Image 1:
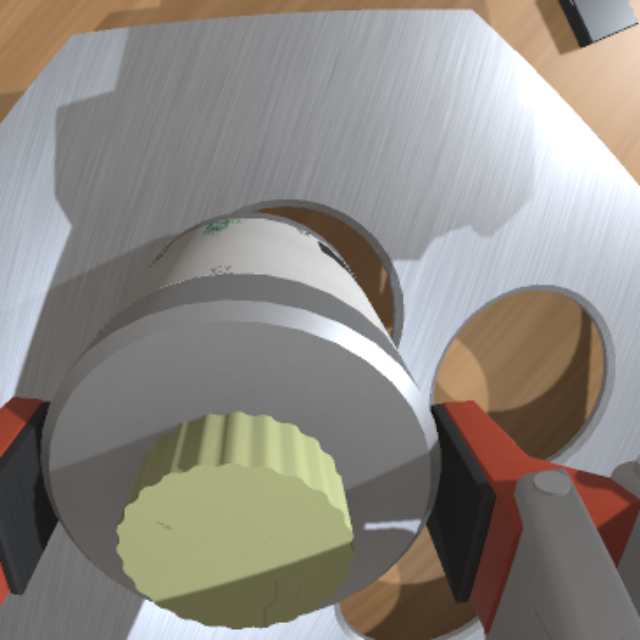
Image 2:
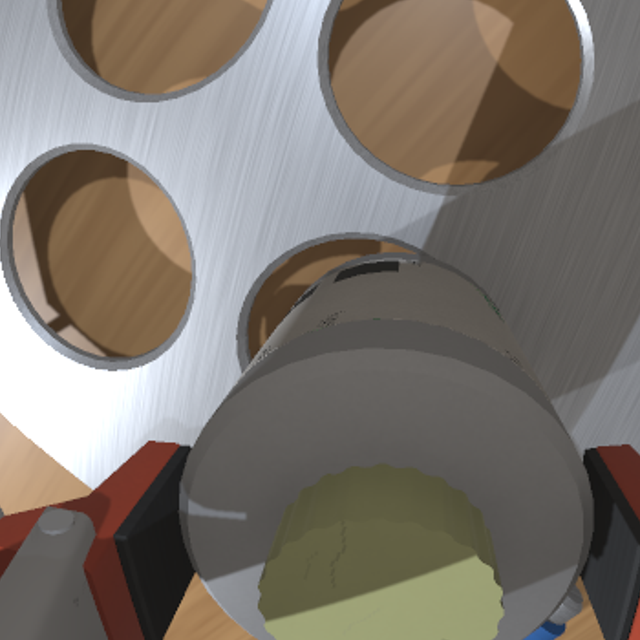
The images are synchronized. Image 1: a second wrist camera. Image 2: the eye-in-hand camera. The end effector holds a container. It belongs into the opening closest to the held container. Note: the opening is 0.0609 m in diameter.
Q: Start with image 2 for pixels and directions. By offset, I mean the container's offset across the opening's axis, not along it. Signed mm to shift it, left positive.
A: 9.8 mm
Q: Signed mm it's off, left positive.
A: -9.8 mm
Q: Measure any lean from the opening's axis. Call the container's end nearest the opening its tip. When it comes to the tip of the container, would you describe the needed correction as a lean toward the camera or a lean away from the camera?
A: Toward
